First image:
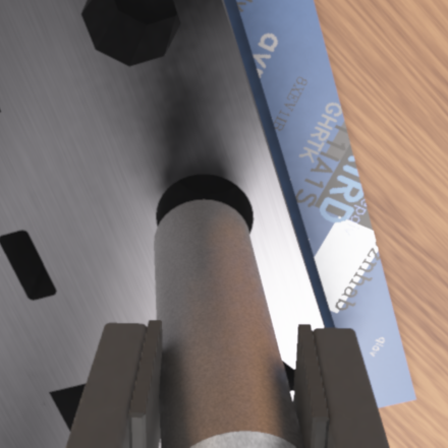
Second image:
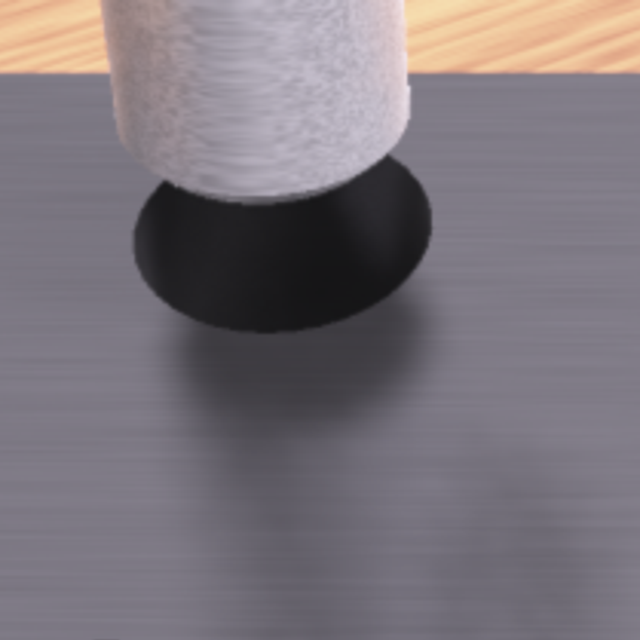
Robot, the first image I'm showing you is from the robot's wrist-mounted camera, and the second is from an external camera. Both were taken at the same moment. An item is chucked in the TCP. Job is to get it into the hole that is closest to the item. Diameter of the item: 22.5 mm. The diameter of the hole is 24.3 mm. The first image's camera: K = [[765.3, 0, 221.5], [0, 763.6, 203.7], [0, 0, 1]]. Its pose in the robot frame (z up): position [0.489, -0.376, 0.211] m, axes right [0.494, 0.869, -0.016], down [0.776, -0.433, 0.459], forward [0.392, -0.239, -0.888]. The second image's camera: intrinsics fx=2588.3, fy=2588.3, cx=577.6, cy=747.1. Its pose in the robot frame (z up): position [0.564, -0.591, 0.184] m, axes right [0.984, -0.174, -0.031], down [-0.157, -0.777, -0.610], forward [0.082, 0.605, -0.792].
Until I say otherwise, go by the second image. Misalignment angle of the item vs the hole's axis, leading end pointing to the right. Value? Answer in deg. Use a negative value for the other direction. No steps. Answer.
-3
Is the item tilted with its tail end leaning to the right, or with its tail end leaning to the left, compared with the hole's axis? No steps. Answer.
right
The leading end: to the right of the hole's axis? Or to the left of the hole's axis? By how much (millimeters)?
0 mm
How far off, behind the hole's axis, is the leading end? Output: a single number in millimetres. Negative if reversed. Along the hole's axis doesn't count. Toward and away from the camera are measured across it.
0
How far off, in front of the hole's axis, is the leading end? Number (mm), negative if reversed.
0
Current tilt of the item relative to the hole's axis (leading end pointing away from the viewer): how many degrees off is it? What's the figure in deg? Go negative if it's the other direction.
-6
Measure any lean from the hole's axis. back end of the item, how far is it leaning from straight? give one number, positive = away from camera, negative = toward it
+6°
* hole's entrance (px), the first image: (204, 218)
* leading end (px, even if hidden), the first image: (201, 238)
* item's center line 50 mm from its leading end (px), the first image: (221, 377)
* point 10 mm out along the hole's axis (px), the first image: (203, 238)
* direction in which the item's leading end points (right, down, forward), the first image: [-0.10, -0.46, 0.88]
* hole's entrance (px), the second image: (282, 229)
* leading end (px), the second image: (265, 134)
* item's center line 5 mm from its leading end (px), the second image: (260, 78)
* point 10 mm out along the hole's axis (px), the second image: (267, 130)
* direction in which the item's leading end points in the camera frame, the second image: [-0.01, 0.69, 0.72]
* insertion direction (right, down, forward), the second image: [0.03, 0.61, 0.79]
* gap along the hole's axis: 10 mm
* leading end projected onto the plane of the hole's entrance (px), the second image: (281, 232)
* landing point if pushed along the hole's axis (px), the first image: (203, 218)
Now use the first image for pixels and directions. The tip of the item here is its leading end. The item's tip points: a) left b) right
a
